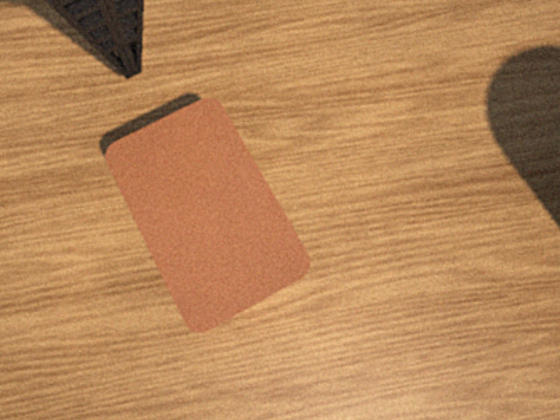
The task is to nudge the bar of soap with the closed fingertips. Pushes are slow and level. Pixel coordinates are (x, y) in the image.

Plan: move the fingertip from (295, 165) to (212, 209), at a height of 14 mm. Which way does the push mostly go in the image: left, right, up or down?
left

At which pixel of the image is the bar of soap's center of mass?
(205, 211)

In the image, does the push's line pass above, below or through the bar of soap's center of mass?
Through it

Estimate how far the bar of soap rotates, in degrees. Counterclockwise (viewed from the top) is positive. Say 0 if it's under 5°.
0
